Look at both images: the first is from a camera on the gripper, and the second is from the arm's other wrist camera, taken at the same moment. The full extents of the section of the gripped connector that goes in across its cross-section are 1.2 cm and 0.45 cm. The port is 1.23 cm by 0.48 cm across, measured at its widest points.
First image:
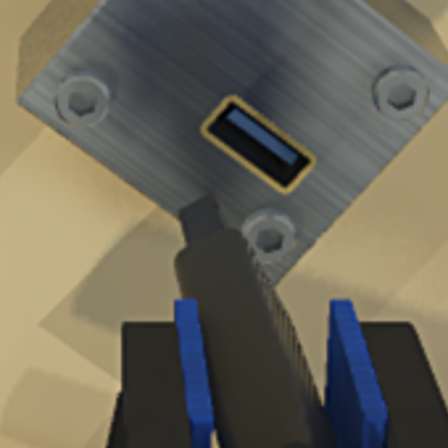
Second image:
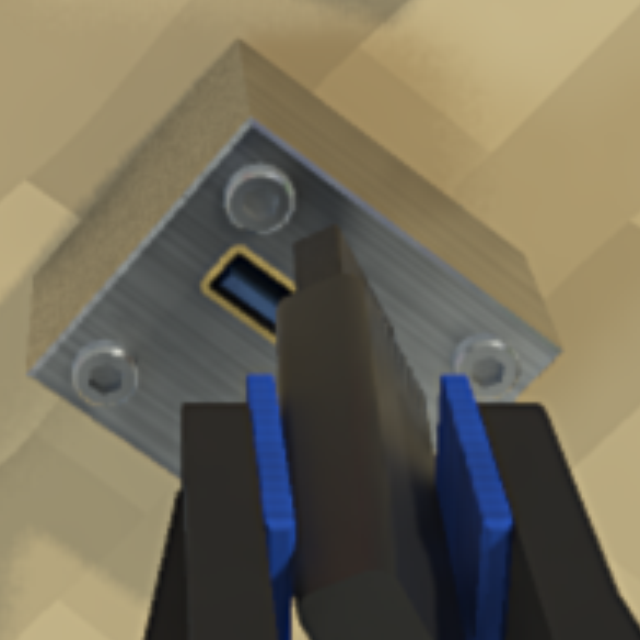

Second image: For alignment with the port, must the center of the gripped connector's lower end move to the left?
yes
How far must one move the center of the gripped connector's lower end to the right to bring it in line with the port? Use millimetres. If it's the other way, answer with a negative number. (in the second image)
-6.7
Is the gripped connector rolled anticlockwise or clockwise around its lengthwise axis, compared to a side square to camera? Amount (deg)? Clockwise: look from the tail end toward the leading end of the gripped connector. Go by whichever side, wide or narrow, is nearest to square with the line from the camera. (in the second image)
20 degrees anticlockwise
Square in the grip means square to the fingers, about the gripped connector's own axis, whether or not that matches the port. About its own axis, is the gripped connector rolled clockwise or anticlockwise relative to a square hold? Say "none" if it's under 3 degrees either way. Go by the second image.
anticlockwise
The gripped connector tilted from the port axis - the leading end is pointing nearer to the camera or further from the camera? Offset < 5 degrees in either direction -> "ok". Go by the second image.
ok
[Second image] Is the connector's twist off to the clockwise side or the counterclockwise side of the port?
clockwise
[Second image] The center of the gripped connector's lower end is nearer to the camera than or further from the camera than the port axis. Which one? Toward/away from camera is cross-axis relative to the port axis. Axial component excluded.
nearer
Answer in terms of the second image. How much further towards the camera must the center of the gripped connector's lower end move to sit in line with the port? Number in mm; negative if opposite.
-6.1
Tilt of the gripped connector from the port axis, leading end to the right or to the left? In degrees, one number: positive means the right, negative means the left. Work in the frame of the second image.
3
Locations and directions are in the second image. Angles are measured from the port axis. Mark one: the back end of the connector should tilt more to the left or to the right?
right
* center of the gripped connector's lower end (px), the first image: [217, 244]
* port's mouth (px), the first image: [258, 145]
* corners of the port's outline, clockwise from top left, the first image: [231, 99], [312, 160], [285, 189], [204, 129]
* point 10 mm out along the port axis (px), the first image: [268, 181]
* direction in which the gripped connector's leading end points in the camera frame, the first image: [-0.05, -0.30, 0.95]
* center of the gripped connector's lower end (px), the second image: [343, 286]
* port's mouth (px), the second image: [272, 304]
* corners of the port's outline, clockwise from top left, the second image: [238, 250], [337, 323], [305, 358], [205, 286]
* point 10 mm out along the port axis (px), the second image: [279, 355]
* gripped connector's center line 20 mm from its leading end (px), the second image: [355, 405]
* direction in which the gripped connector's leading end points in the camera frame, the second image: [0.05, -0.35, 0.93]
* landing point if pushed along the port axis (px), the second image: [331, 234]
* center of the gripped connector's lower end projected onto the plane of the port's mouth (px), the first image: [210, 202]
